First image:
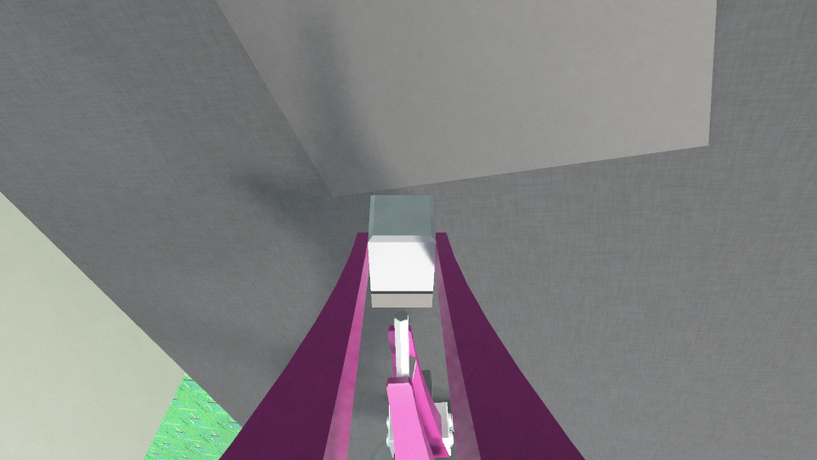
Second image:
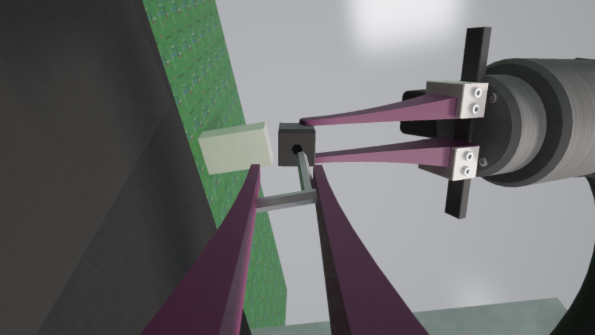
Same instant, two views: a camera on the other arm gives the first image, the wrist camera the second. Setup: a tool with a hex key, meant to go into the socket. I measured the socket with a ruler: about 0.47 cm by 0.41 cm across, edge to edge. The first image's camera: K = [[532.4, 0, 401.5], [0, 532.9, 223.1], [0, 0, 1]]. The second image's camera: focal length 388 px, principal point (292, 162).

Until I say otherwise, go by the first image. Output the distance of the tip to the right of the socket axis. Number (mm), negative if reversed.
0
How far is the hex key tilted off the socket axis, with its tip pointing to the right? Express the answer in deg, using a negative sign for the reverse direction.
-1
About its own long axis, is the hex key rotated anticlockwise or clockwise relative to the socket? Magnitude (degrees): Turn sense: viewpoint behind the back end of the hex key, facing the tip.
anticlockwise, 10°
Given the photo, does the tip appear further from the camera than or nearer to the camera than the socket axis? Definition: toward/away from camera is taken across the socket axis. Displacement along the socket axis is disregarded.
nearer
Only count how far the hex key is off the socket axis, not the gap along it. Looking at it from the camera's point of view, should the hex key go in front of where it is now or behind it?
behind
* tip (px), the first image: (401, 316)
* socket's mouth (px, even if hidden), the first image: (401, 284)
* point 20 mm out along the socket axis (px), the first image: (401, 330)
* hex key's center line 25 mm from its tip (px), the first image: (402, 368)
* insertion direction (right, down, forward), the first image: [0.00, -0.72, -0.69]
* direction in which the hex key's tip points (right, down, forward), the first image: [-0.02, -0.73, -0.68]
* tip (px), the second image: (301, 156)
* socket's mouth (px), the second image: (296, 149)
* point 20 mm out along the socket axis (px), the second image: (298, 162)
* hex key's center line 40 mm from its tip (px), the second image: (308, 193)
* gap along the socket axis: 11 mm
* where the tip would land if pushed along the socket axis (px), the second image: (300, 149)
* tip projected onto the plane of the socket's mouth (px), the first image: (401, 288)
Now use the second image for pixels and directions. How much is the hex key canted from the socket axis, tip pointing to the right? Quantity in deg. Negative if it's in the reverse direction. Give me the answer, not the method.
-1
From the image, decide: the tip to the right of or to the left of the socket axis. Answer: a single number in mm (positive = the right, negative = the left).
1
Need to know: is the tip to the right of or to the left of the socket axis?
right
